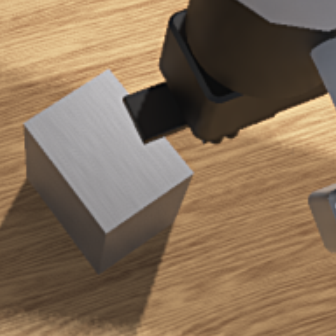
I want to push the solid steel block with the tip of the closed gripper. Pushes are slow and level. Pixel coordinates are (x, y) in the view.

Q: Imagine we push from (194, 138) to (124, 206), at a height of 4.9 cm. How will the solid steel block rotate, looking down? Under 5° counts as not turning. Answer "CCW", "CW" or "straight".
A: CW
